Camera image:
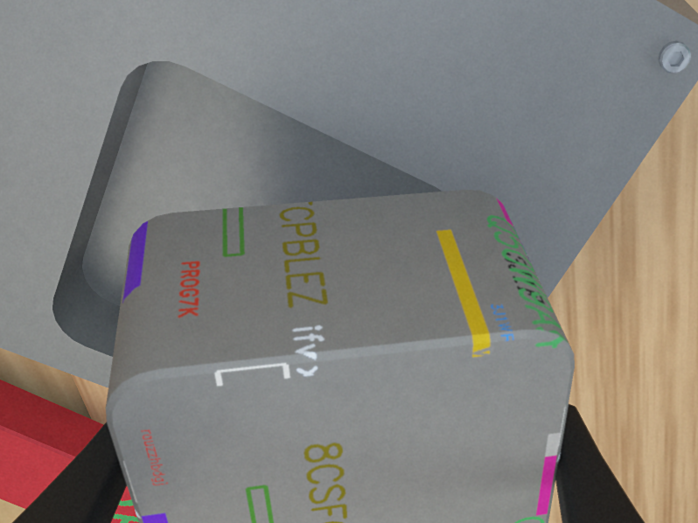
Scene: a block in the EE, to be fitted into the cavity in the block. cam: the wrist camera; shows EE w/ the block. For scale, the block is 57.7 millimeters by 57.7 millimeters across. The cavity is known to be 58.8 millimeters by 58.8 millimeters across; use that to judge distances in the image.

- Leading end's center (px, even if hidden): (333, 345)
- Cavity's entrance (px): (250, 271)
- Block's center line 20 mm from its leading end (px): (346, 430)
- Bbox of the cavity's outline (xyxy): [43, 42, 477, 442]
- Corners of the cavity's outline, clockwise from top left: (135, 42), (477, 207), (336, 442), (43, 330)
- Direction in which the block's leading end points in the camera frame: [-0.20, -0.63, 0.75]
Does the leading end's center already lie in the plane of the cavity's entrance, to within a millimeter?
No
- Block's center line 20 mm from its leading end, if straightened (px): (319, 421)
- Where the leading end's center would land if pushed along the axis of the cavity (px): (340, 307)
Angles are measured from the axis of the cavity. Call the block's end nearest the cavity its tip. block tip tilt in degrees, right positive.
-13
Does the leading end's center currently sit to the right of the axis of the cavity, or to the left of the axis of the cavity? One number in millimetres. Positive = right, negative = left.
17.0
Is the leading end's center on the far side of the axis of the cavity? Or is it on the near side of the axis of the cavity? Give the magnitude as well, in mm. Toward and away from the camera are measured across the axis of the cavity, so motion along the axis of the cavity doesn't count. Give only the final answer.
2.3 mm to the far side
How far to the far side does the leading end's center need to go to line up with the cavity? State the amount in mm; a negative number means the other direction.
-2.3
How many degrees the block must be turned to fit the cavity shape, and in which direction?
27° clockwise
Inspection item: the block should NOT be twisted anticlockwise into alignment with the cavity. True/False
True
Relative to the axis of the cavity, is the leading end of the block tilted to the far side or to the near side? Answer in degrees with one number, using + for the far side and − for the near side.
-3
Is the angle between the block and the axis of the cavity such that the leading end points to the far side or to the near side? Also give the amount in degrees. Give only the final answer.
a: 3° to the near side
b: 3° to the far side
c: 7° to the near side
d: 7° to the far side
a
